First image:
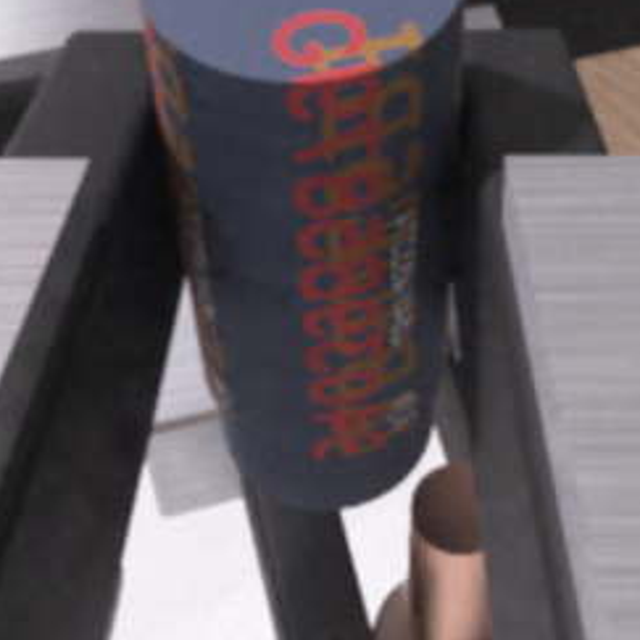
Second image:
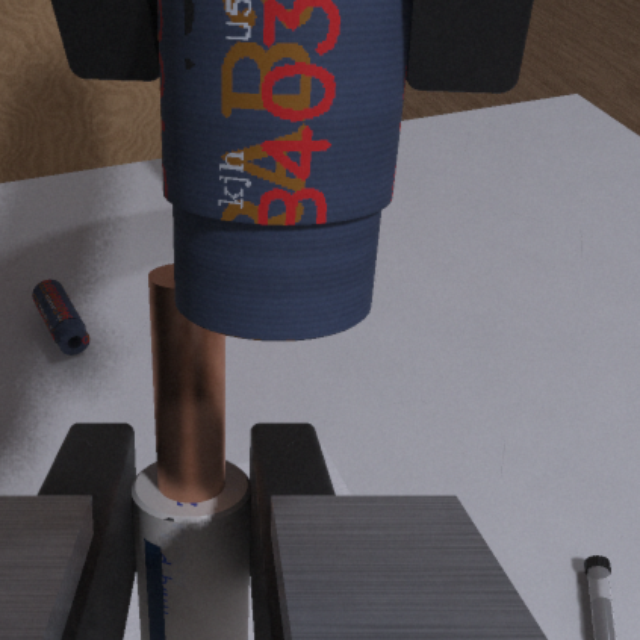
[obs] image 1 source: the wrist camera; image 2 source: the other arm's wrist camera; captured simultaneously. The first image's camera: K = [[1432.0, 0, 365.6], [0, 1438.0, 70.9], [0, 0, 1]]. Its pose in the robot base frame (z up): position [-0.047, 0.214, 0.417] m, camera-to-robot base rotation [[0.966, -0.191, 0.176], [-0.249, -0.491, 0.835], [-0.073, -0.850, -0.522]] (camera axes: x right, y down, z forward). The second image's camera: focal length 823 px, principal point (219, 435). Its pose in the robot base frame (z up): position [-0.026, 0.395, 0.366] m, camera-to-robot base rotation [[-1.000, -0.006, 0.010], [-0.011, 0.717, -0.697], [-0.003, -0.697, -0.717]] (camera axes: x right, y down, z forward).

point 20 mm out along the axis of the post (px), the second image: (183, 105)
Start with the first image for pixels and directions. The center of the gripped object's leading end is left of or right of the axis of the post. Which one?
left
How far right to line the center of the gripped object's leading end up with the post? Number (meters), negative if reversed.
0.013
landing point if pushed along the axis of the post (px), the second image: (272, 314)
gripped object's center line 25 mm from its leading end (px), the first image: (319, 267)
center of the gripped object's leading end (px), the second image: (272, 301)
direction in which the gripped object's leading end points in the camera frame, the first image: [0.01, 0.69, 0.72]
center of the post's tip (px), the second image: (187, 275)
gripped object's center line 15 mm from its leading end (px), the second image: (278, 163)
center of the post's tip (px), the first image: (459, 508)
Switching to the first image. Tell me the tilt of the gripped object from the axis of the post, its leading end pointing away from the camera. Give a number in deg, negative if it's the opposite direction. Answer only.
0
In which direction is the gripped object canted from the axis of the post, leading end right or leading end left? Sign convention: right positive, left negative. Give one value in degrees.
0
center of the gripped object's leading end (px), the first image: (328, 413)
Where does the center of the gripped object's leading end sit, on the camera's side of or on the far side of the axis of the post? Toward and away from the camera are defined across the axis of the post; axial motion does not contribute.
far side
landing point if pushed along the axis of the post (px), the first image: (328, 420)
